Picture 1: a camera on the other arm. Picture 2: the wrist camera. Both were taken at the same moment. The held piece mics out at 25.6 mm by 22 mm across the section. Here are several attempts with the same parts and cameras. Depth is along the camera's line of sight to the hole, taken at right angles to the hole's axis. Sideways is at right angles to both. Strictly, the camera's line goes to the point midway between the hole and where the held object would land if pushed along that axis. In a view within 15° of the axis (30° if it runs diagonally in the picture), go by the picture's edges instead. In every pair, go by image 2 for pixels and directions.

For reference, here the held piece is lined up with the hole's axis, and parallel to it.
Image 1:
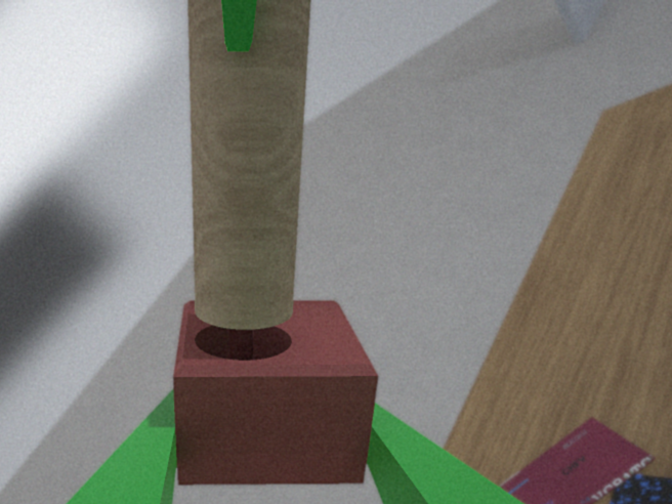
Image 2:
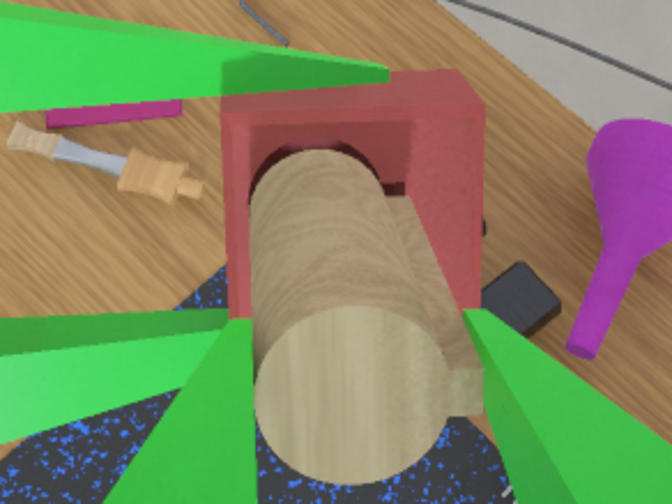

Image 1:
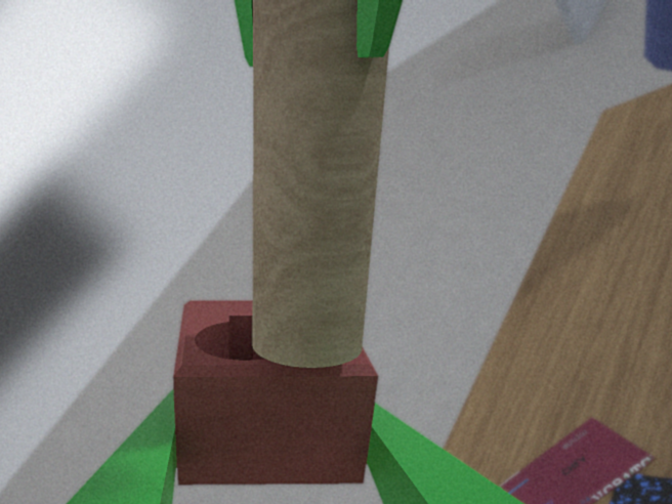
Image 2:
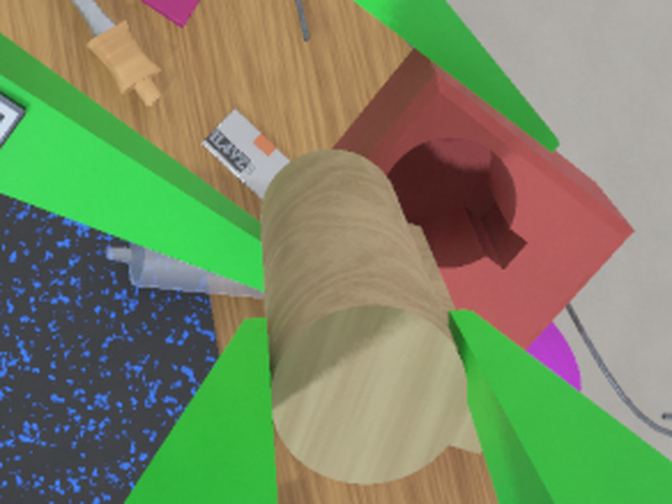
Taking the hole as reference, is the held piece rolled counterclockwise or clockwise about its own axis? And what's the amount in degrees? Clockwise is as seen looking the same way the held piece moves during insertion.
19 degrees counterclockwise
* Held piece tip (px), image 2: (329, 216)
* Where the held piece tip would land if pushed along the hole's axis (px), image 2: (328, 205)
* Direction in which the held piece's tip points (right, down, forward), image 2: [-0.05, -0.33, 0.94]

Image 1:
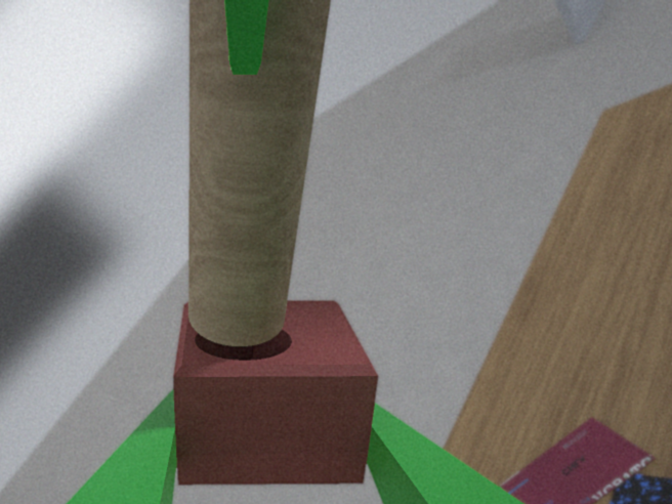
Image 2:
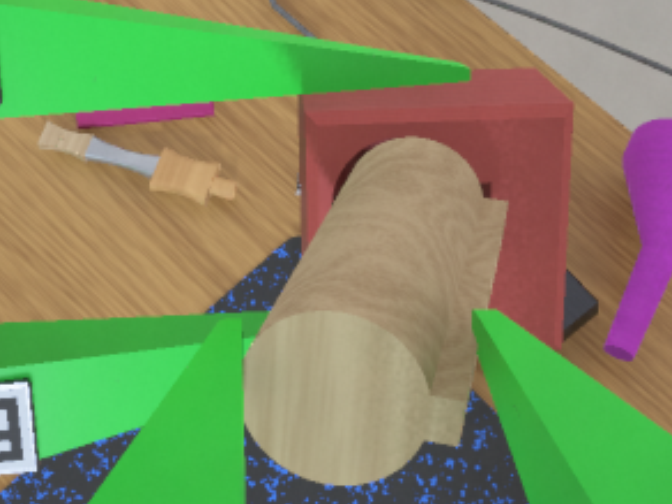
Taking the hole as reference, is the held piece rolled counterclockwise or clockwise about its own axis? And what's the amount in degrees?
6 degrees clockwise
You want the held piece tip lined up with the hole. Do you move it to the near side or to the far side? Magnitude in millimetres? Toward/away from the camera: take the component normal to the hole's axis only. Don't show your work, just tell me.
0.9 mm to the far side
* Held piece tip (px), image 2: (413, 204)
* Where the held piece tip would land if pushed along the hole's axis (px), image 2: (409, 194)
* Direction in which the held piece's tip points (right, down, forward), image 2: [0.22, -0.37, 0.90]

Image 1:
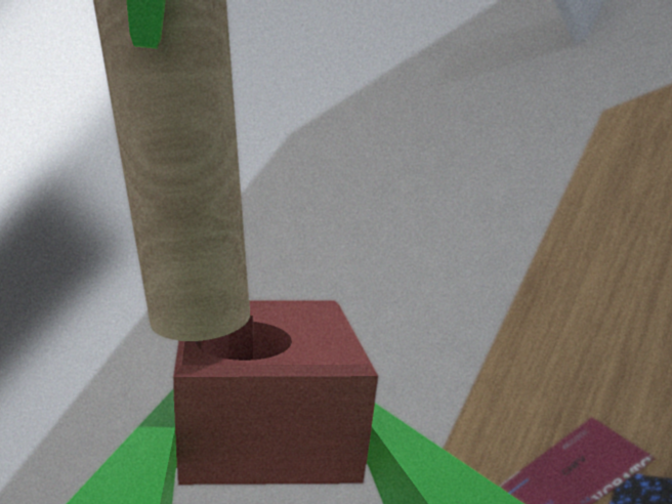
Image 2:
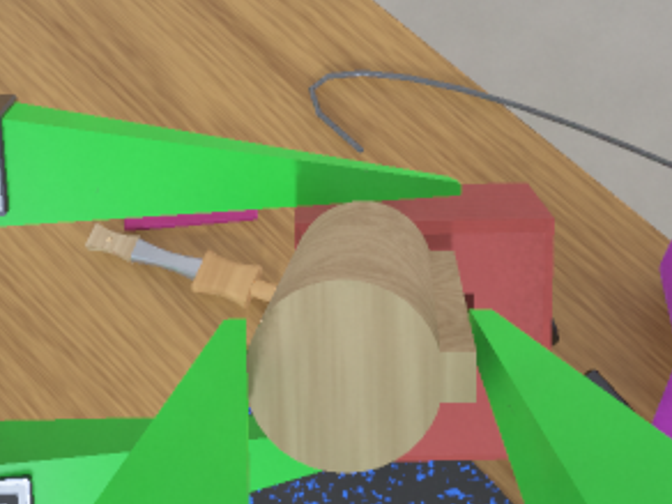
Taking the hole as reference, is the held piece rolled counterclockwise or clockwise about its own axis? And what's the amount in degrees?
0 degrees
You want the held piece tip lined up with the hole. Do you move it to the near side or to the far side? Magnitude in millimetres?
10.2 mm to the far side
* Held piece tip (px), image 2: (362, 269)
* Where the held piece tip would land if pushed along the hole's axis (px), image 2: (361, 257)
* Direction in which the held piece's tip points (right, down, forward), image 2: [0.08, -0.16, 0.98]

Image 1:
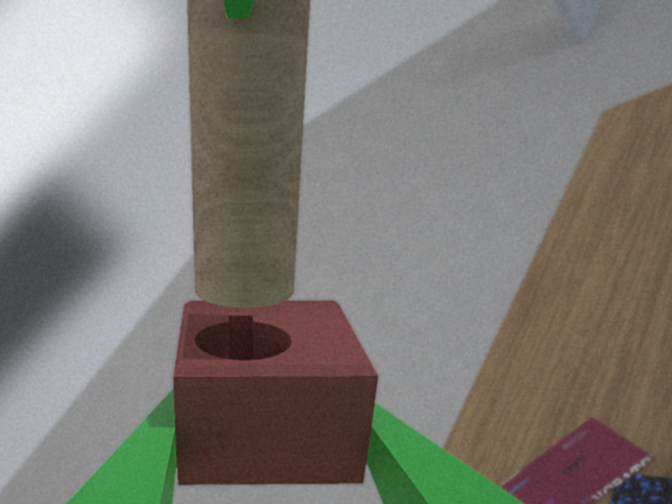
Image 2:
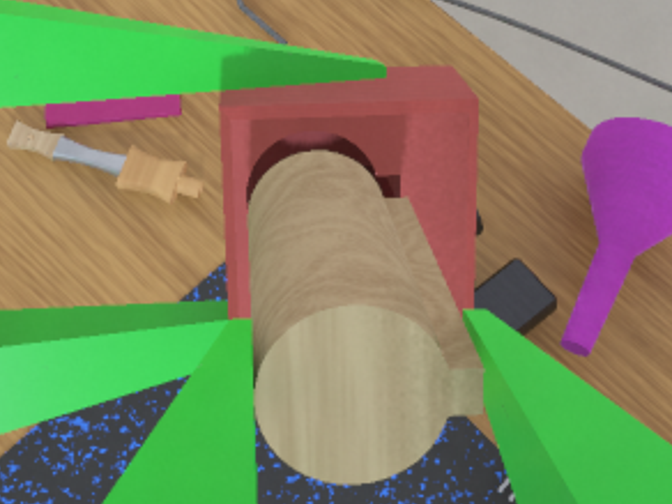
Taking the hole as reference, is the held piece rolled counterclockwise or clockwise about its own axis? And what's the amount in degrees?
0 degrees
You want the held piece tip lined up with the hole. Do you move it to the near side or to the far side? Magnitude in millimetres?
0.0 mm
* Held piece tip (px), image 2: (316, 217)
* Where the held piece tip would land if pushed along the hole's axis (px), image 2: (312, 195)
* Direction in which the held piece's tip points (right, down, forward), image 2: [-0.05, -0.33, 0.94]

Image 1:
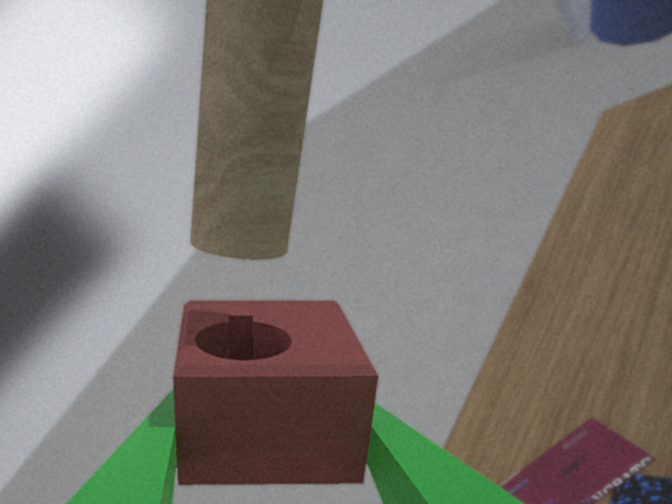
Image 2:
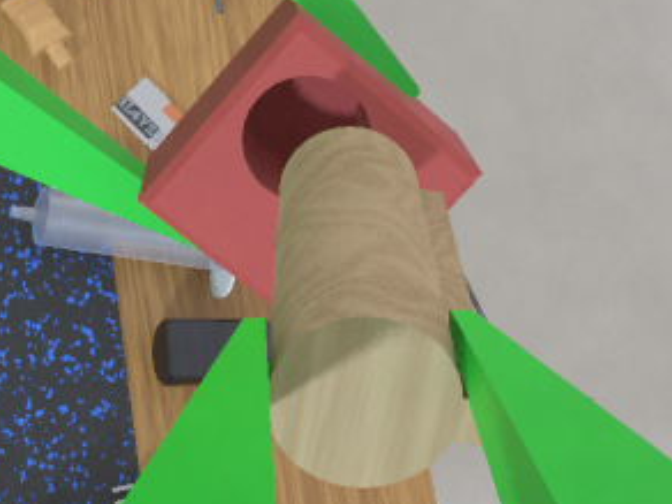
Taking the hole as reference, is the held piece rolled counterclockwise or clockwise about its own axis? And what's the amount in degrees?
30 degrees counterclockwise
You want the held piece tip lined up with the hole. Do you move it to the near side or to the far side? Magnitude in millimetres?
4.7 mm to the near side
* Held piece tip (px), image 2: (349, 193)
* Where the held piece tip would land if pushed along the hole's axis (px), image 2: (339, 159)
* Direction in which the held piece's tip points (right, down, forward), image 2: [0.01, -0.40, 0.92]
